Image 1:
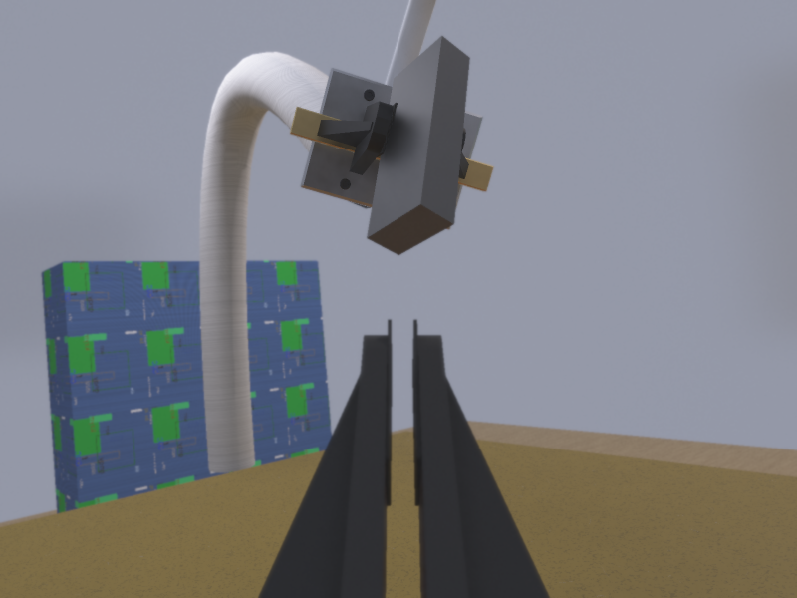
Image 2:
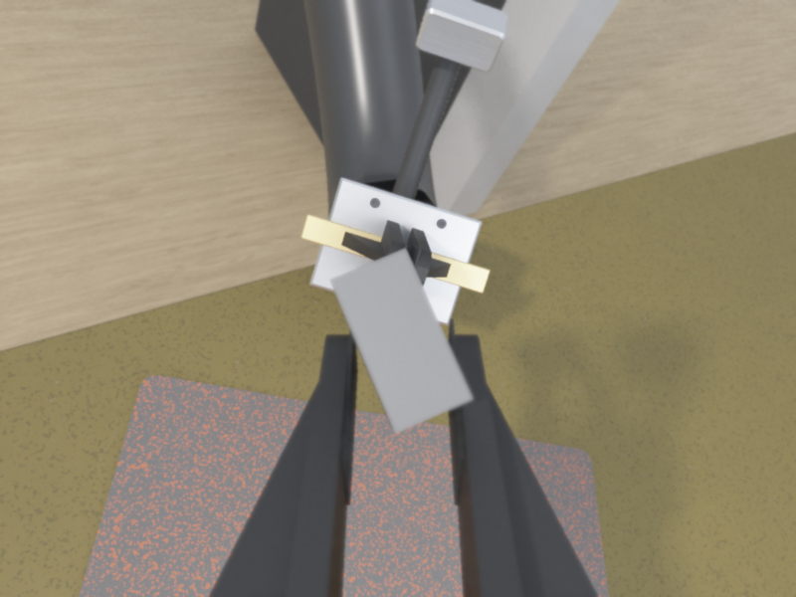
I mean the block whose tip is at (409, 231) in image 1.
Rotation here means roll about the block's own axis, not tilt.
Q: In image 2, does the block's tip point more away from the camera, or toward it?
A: away
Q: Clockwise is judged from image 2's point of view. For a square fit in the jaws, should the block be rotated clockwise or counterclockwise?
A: clockwise
